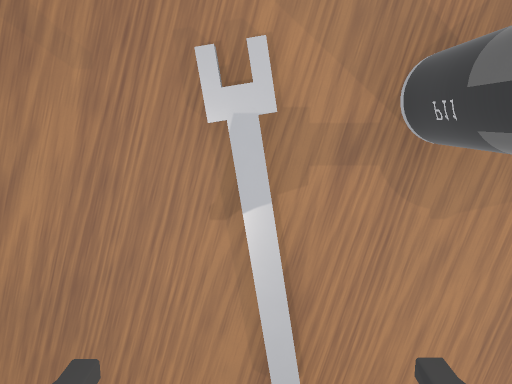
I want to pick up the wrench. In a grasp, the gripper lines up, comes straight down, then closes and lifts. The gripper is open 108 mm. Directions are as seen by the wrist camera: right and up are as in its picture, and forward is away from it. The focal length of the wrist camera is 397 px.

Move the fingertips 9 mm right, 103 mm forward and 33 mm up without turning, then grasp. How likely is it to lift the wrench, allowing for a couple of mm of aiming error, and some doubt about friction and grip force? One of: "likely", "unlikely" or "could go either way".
could go either way

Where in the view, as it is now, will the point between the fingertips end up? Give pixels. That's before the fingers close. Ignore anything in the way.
(272, 238)

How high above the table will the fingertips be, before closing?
8 mm

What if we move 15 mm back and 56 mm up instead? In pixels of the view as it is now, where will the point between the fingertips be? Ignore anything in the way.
(257, 206)

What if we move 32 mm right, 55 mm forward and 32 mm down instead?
(324, 382)

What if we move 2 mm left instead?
(251, 368)

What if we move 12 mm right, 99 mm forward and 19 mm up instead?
(277, 262)

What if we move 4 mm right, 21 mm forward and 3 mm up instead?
(268, 336)

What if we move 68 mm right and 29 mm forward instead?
(421, 337)
